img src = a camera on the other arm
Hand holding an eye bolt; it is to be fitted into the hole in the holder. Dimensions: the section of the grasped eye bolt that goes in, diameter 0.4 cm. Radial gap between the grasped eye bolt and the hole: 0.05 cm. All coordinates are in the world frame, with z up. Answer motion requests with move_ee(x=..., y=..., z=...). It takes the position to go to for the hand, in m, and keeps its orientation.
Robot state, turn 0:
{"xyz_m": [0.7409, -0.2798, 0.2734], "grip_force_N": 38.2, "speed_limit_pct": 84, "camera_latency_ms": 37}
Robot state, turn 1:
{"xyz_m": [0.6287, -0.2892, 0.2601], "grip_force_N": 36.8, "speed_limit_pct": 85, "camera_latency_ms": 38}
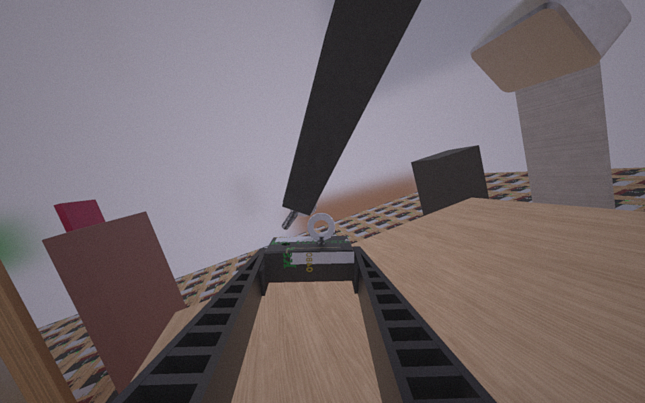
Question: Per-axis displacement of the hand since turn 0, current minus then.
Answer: [-0.1122, -0.0094, -0.0133]
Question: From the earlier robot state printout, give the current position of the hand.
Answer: [0.6287, -0.2892, 0.2601]
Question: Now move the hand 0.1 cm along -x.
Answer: move_ee(x=0.6277, y=-0.2892, z=0.2601)
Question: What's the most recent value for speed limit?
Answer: 85%
